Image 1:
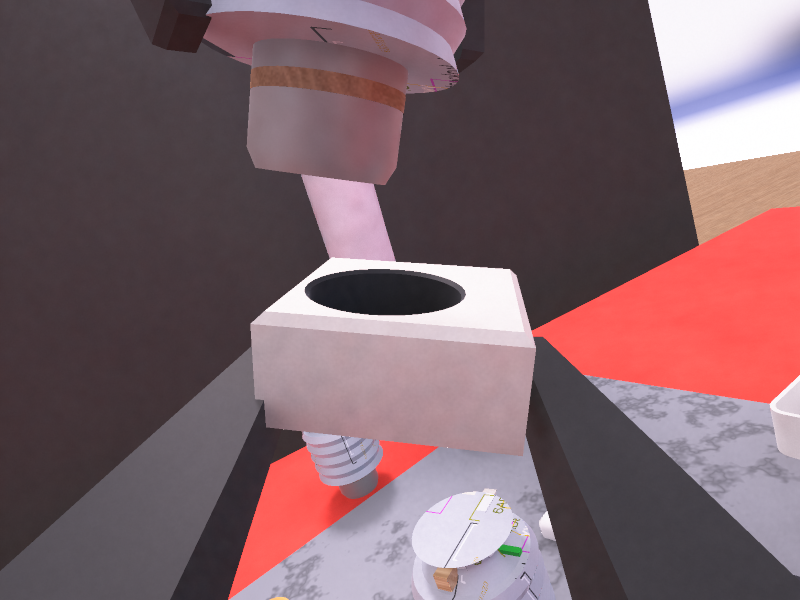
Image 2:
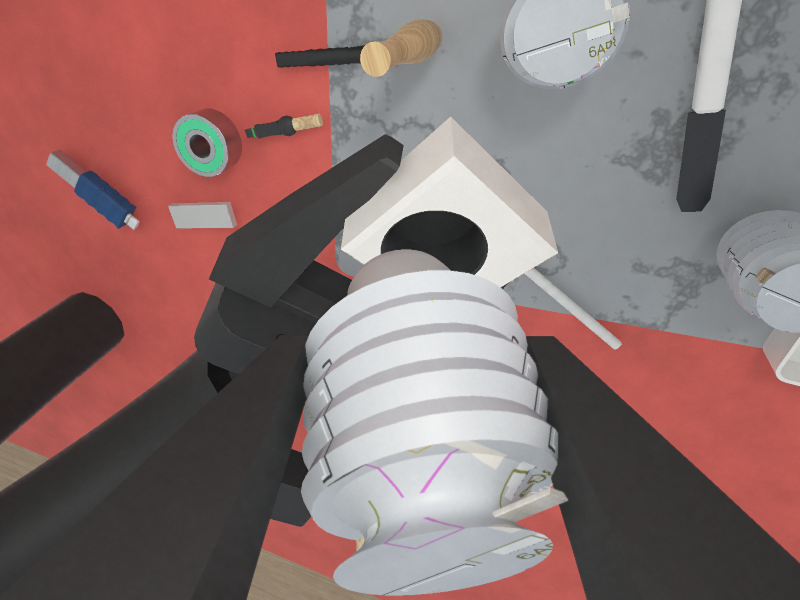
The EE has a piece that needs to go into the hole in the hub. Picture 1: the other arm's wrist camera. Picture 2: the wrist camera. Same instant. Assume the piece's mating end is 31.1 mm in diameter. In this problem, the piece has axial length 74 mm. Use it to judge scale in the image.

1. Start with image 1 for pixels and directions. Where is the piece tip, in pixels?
[321, 176]

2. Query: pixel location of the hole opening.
[385, 288]

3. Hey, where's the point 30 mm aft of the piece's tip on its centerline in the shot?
[336, 23]

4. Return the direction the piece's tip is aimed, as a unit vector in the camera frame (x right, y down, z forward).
[-0.13, 0.97, 0.22]

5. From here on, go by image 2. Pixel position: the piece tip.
[400, 284]

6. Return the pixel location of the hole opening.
[434, 252]

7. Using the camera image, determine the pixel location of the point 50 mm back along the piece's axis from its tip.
[425, 446]

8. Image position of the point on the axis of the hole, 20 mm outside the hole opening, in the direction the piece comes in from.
[435, 297]

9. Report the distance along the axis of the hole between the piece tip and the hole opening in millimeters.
23.9 mm

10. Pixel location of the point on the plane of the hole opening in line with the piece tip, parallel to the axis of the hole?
[402, 230]

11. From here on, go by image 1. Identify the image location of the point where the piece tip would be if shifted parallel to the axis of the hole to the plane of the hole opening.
[323, 284]

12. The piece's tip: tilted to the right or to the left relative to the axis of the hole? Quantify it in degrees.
Left, 6°

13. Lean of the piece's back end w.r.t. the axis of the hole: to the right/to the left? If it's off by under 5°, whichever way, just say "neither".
Right

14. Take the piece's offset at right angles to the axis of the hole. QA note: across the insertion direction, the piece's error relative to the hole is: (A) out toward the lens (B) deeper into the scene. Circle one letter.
B

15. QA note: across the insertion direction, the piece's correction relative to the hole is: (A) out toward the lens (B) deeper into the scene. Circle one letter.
A

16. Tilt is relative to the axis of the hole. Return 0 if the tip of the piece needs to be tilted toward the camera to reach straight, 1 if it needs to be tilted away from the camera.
1

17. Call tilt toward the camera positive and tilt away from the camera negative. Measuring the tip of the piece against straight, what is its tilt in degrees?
+4°
